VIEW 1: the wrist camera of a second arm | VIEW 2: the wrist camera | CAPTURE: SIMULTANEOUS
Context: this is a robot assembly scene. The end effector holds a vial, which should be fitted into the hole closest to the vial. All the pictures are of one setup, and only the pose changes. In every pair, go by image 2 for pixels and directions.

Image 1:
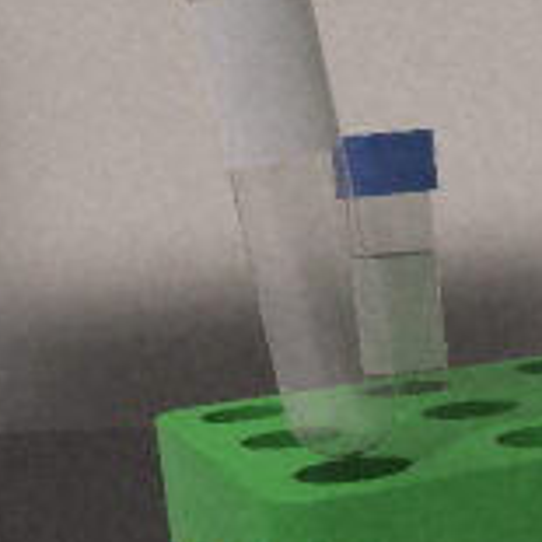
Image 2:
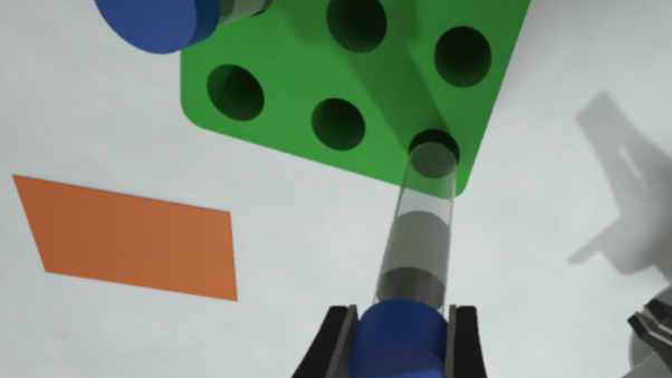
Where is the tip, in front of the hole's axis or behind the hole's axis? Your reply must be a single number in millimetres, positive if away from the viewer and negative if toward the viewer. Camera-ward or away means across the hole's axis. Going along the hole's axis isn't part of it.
0
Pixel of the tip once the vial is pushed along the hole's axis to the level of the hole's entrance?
(434, 153)

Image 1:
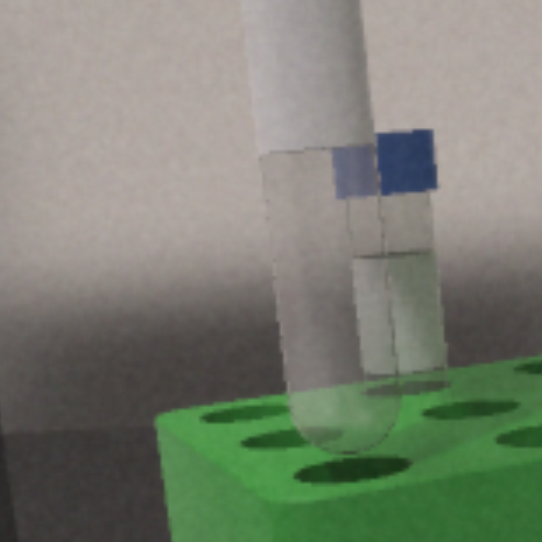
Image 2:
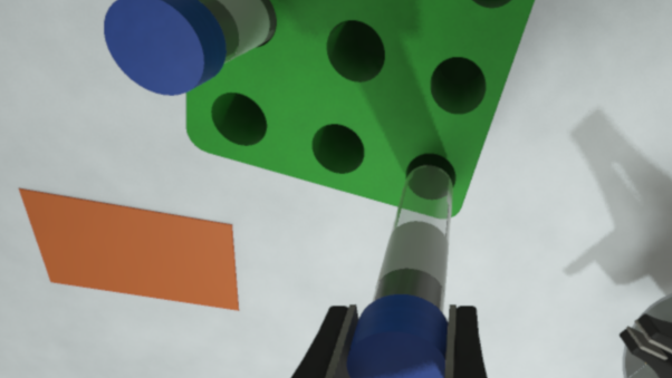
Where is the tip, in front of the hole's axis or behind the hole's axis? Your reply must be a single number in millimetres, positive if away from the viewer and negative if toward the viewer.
0
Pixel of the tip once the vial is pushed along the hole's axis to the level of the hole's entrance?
(430, 177)

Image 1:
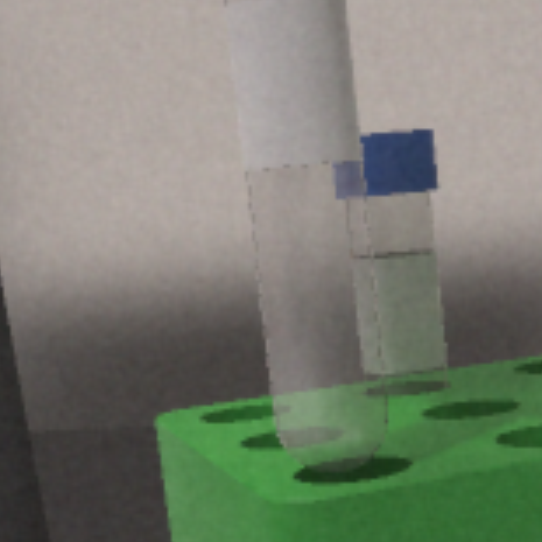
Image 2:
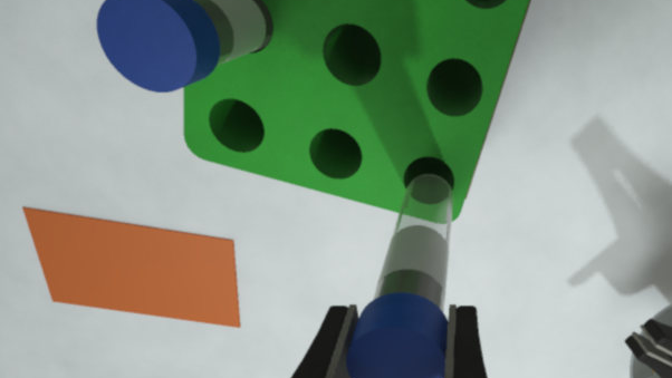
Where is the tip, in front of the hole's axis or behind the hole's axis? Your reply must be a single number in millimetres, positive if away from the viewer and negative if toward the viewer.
3
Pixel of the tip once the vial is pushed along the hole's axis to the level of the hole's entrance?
(431, 189)

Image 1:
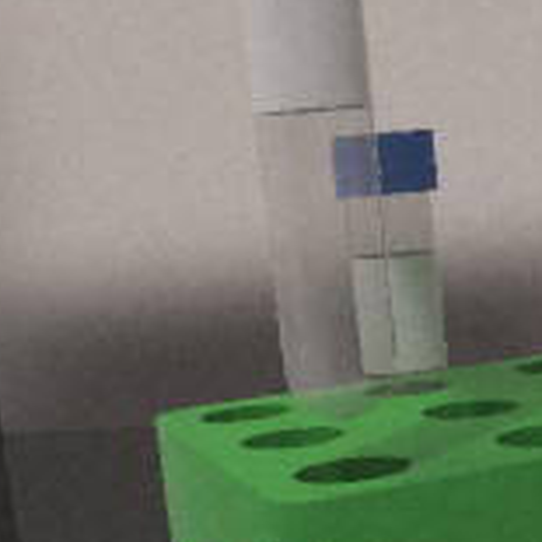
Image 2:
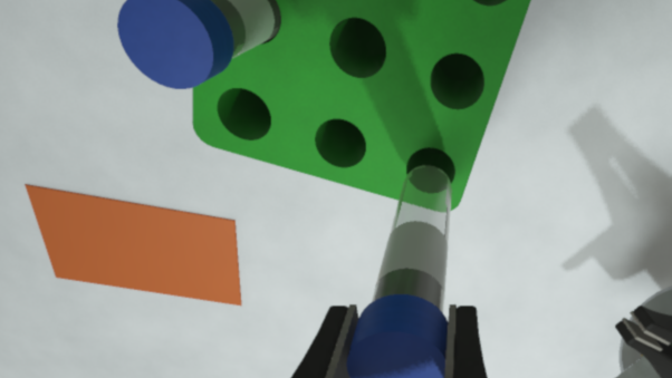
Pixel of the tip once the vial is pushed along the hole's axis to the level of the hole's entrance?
(430, 171)

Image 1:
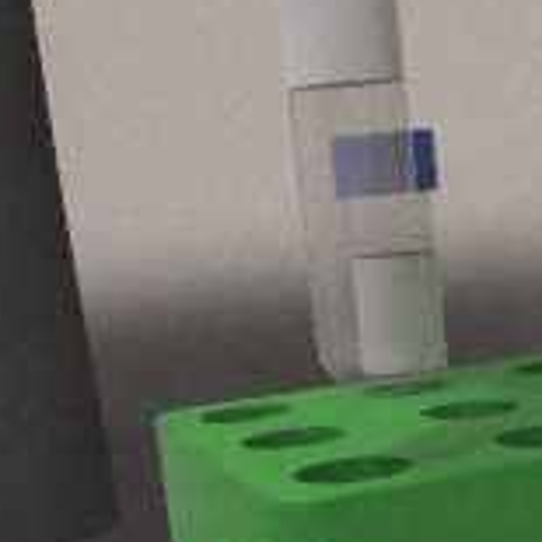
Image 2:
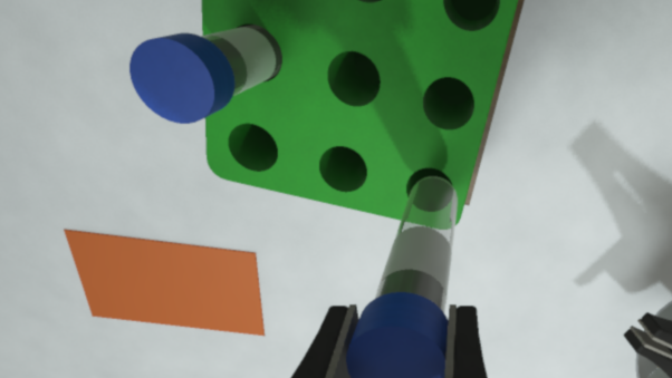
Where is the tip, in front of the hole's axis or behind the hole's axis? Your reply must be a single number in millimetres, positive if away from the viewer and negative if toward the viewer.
-5
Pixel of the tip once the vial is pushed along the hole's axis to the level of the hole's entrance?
(438, 180)
